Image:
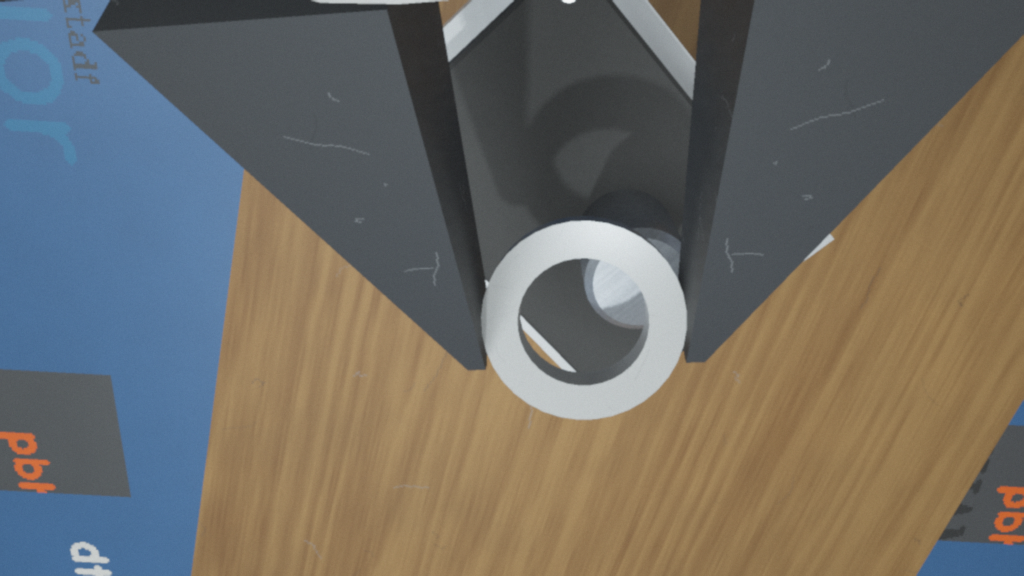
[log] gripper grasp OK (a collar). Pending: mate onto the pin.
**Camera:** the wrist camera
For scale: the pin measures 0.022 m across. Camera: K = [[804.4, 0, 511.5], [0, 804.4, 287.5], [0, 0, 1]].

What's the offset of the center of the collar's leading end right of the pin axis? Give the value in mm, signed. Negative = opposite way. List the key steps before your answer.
Leading end at [582, 312], pin at [640, 282]
Gap along the axis ≈ 6.5 mm
Pushed straight on, it lands at [580, 298]
Its miss has a component of 62.3 px left
Scale that way ≈ 5.07 px/mm
Offset = 62.3 / 5.07 = 12.3 mm
=> -12.3

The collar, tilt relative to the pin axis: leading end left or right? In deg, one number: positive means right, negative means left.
0

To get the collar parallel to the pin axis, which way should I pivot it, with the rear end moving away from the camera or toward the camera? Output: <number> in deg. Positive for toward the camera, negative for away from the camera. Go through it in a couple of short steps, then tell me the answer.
If it were straight, the collar would be seen about 26° from end-on
It's seen about 14° from end-on
Its rear end leans 26 - 14 = 12° toward the camera, so its leading end points away from the camera
=> -12

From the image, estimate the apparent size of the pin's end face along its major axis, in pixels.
96

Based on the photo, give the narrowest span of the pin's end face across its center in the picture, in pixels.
86

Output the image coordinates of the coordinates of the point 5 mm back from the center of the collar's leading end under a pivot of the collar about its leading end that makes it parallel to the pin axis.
[584, 324]
